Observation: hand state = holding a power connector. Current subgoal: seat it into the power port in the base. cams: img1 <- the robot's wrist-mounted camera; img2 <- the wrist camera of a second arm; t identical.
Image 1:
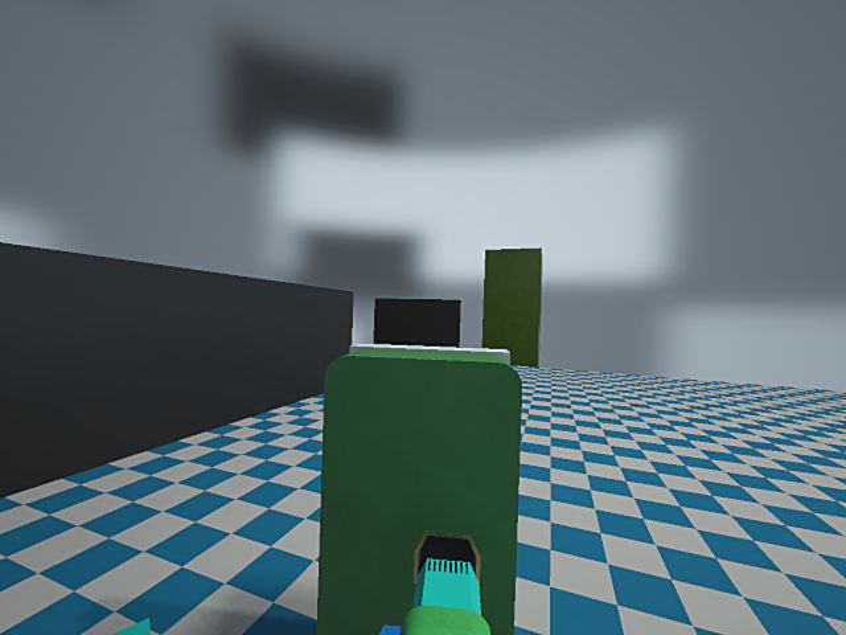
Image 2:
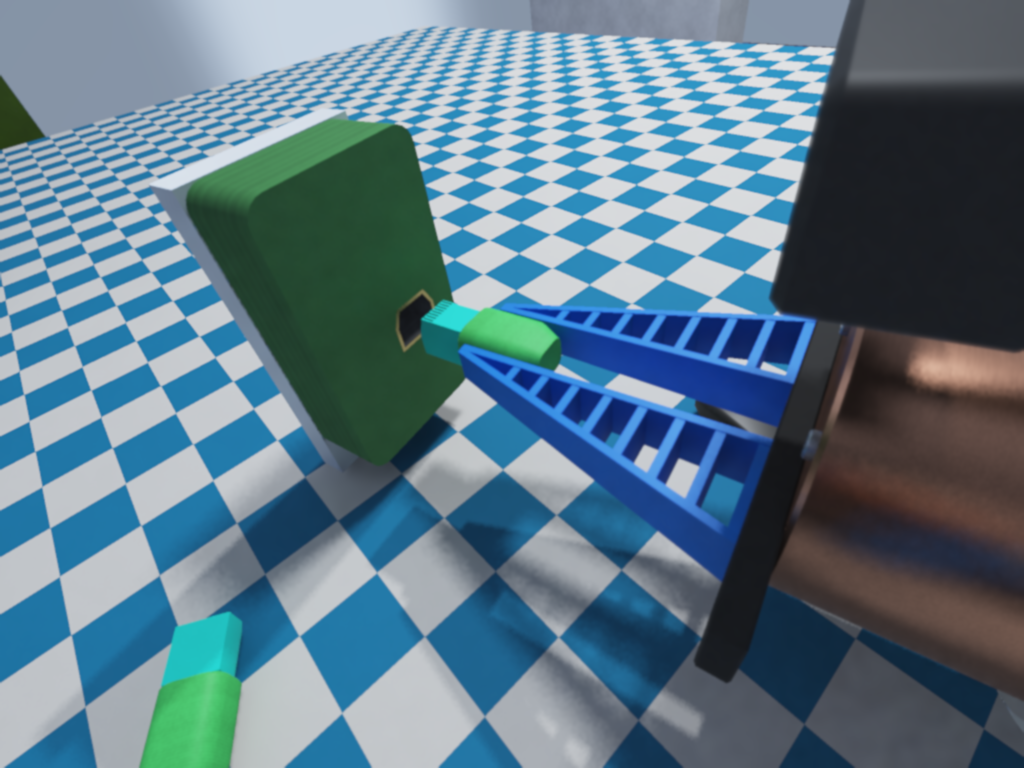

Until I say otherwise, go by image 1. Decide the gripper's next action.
It's lined up and straight, so guide it straight in.

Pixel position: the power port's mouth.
(447, 559)

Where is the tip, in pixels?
(447, 583)

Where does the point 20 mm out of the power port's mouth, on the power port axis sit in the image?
(444, 629)

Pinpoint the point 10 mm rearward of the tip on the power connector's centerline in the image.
(446, 620)

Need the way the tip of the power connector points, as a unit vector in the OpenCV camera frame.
[0.09, 0.00, 1.00]

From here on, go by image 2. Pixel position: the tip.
(436, 324)

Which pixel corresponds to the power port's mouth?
(415, 318)

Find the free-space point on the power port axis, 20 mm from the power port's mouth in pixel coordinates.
(468, 335)

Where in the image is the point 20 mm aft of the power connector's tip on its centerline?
(491, 342)

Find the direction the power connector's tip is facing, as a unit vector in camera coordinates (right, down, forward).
[-0.83, -0.30, 0.47]

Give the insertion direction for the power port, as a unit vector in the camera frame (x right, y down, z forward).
[-0.83, -0.30, 0.47]

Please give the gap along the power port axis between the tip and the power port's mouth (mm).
8

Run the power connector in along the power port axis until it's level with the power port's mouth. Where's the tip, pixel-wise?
(416, 318)

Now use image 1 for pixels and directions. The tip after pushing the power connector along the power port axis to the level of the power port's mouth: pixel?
(448, 560)

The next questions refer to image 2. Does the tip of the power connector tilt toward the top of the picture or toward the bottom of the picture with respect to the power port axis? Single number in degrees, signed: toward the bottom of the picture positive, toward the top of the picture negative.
0
